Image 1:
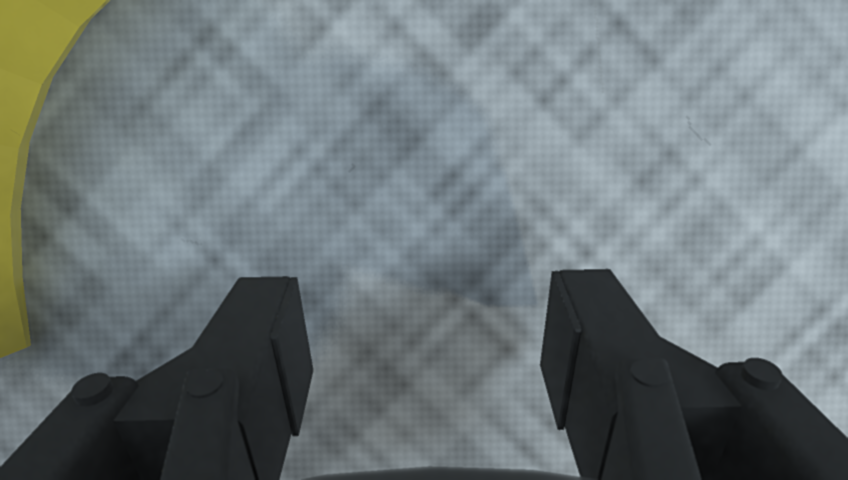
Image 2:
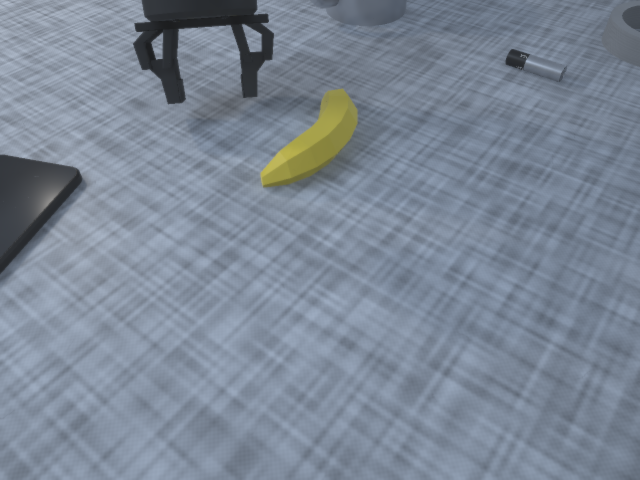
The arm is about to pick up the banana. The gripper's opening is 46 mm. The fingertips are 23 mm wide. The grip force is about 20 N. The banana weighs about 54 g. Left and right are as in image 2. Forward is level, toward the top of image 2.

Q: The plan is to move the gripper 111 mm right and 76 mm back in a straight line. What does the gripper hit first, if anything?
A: The banana
